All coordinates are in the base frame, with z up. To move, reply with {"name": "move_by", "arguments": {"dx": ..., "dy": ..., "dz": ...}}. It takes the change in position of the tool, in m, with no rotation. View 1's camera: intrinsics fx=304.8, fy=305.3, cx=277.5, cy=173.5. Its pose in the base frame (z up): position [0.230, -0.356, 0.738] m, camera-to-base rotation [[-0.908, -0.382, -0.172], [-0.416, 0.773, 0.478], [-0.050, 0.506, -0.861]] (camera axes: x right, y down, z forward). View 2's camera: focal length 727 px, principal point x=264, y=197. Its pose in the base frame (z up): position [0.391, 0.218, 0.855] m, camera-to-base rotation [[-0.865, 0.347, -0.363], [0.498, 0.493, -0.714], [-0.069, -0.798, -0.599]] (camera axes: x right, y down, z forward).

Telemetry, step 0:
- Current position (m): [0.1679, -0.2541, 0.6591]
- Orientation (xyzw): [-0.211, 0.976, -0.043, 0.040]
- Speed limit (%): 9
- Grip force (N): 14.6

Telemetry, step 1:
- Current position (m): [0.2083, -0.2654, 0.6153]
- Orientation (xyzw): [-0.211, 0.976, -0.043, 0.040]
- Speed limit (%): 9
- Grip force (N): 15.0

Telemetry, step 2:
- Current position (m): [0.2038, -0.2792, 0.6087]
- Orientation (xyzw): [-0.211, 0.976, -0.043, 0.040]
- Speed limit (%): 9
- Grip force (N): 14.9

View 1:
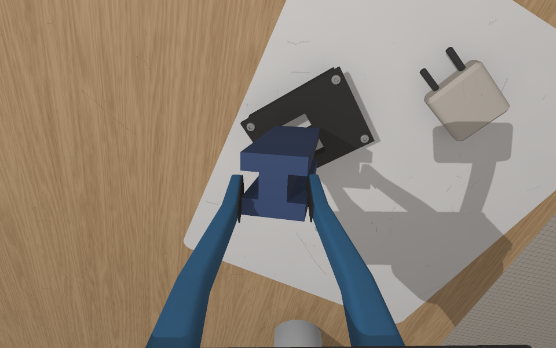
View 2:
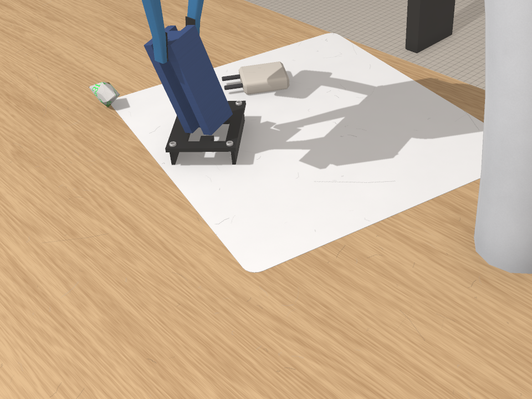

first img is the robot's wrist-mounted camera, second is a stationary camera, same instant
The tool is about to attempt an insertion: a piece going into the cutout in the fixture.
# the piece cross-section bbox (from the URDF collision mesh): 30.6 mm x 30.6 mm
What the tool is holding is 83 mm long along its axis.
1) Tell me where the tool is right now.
[0.2038, -0.2792, 0.6087]
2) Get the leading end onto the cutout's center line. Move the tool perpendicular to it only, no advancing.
{"name": "move_by", "arguments": {"dx": 0.0009, "dy": -0.0005, "dz": 0.0000}}
